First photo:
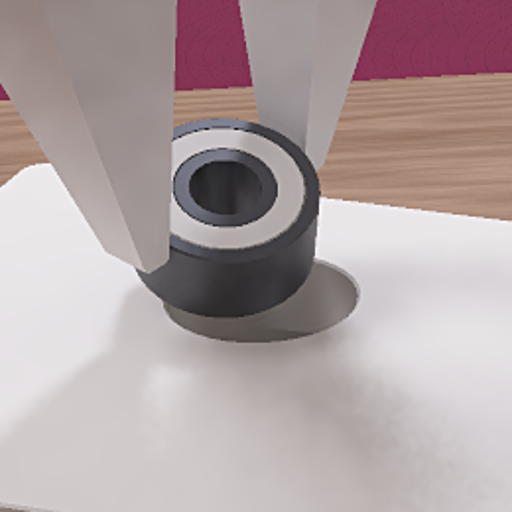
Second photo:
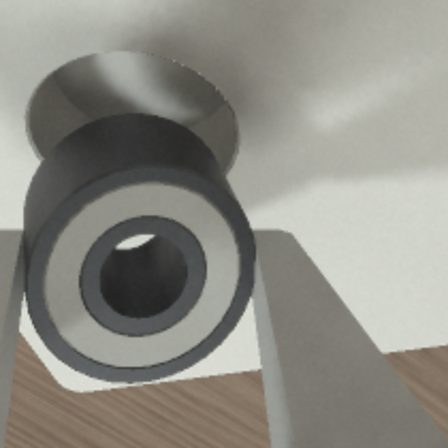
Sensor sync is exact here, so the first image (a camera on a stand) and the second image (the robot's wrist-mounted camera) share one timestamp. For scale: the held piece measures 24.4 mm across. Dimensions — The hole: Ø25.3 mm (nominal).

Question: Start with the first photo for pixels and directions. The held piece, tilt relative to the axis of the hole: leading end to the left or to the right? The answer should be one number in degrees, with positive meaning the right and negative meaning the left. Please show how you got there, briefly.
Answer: Leading end at (223, 245)
10 mm back along its center line: (224, 197)
If it were straight, that would be at (218, 176)
The difference has a component of 5.0 px to the right
At about 7.81 px/mm, that's 5.0 / 7.81 = 0.6 mm
Its rear end leans asin(0.6 / 10) = 3° that way, so its leading end points to the left
Answer: -3
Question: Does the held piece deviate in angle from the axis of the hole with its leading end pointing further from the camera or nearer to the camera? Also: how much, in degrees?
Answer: Further, 26°
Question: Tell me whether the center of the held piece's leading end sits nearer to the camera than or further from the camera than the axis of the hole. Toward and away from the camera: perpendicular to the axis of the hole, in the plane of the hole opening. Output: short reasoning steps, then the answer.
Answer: The first photo: leading end at (223, 245), hole at (262, 295)
The second photo: leading end at (127, 211), hole at (131, 134)
Let g be the gap along the axis, d the offset away from the first photo's camera, and s the offset to the right in the first photo
s ≈ -4.8 mm
In the first photo it looks 7.1 mm out along the axis: 0.89 g + 0.46 d = 7.1
In the second photo it looks 0.9 mm across the axis (right is positive): -0.62 d - 0.79 s = 0.9
Solving: g = 5.6 mm, d = 4.7 mm
Answer: Further
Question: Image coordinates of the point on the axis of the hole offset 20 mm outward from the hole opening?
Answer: (255, 158)
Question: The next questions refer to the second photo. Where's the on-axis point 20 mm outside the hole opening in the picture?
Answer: (107, 292)
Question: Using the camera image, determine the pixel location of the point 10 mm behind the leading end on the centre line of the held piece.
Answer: (140, 264)
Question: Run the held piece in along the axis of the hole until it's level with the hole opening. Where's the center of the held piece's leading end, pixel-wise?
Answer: (132, 173)
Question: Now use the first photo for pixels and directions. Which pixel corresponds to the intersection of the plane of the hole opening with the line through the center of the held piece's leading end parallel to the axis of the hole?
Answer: (225, 281)
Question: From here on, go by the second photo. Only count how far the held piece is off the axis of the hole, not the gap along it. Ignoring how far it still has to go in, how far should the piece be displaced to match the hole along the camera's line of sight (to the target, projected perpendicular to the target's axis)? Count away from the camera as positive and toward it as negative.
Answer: -6.6 mm
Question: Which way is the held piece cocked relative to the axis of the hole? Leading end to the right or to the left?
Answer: Left
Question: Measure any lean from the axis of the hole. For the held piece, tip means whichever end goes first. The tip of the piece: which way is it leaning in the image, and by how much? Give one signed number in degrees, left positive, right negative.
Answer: 13°
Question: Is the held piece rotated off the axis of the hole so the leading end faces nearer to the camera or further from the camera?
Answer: Further
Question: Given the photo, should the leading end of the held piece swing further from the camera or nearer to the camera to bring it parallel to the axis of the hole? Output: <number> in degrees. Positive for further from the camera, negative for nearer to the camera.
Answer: -23
